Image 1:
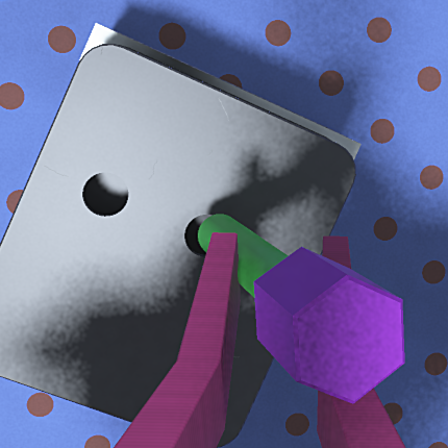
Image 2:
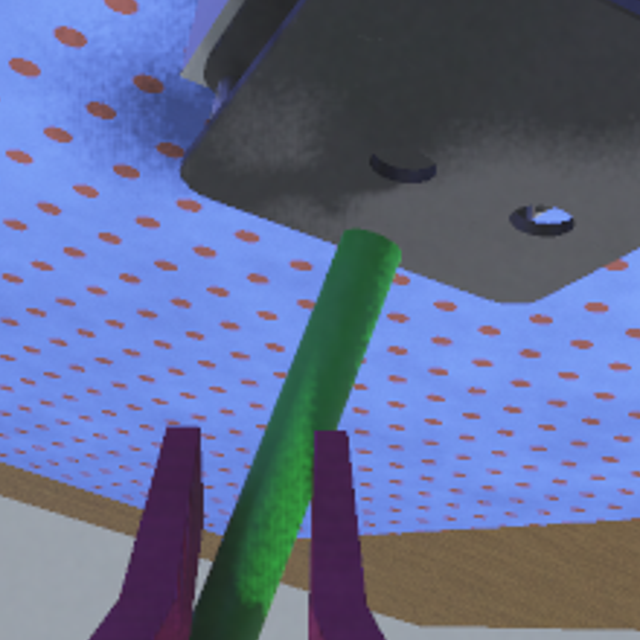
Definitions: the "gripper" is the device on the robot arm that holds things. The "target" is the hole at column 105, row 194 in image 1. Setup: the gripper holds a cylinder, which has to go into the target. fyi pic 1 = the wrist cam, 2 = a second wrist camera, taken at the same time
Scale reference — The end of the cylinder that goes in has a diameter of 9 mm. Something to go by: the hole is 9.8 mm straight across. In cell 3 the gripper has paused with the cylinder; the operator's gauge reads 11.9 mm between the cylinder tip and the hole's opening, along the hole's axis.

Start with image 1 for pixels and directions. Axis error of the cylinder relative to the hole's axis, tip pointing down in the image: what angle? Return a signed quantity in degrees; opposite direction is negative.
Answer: 1

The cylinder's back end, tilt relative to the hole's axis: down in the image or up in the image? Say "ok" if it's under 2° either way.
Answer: ok
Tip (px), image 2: x=372, y=245
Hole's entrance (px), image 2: x=541, y=221
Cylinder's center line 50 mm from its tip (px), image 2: x=243, y=580
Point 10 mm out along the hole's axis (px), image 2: x=534, y=281
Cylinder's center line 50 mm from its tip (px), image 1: x=284, y=286
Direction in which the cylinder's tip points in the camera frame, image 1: [-0.36, -0.13, 0.92]

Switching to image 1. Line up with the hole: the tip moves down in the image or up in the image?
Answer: Up

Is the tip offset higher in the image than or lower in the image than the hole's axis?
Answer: Lower

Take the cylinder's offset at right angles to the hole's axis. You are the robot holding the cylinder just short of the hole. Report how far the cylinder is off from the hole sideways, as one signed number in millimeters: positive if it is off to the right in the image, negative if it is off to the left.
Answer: +24.0 mm

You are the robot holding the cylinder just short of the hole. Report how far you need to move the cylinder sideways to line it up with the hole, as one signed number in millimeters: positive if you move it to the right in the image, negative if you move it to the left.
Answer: -24.0 mm
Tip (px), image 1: x=219, y=234
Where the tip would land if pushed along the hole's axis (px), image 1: x=217, y=224
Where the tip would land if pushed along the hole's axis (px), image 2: x=385, y=172
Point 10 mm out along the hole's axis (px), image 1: x=101, y=201
